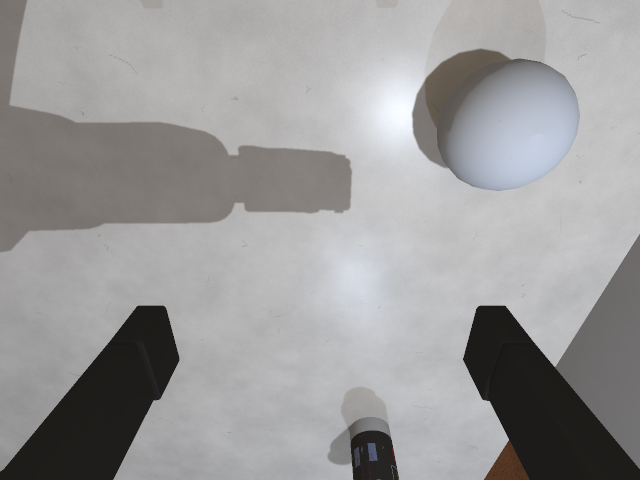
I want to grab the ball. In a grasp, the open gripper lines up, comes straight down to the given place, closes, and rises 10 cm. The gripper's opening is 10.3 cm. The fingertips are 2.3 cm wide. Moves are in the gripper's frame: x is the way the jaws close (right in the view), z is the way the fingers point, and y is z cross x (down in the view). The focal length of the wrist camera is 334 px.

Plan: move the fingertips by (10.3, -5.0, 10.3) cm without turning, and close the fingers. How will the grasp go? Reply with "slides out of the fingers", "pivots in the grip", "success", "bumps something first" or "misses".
success
